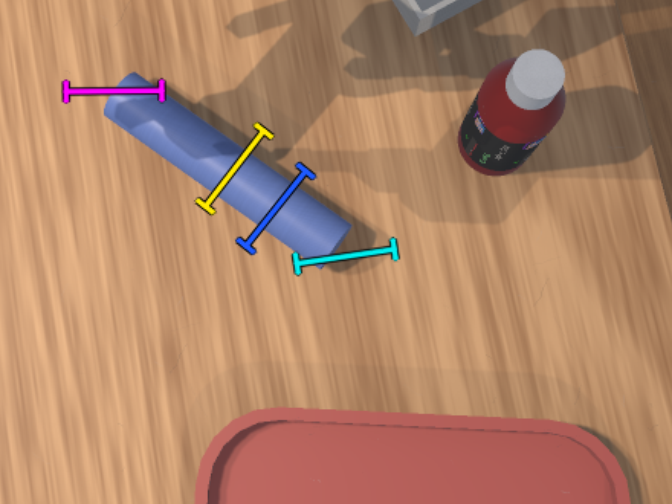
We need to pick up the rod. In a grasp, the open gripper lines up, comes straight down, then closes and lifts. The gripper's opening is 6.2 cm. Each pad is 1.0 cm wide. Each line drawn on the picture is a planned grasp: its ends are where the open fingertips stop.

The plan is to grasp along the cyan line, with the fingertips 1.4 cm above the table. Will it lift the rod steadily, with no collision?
No.
